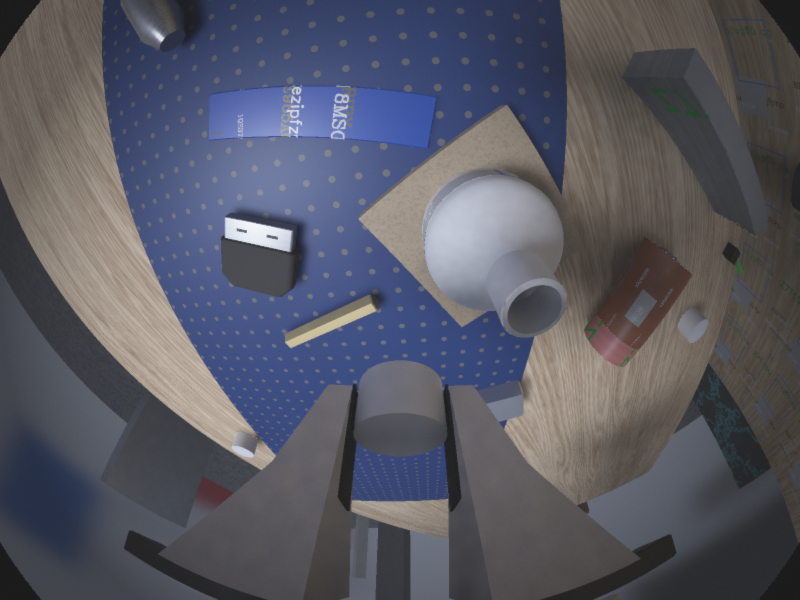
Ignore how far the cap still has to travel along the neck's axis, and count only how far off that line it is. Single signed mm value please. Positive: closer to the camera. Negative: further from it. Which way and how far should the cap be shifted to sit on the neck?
13.4
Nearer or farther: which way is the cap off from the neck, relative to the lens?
Farther
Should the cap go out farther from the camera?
No
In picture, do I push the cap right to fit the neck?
Yes
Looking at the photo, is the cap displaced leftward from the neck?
Yes
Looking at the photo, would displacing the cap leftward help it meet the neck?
No
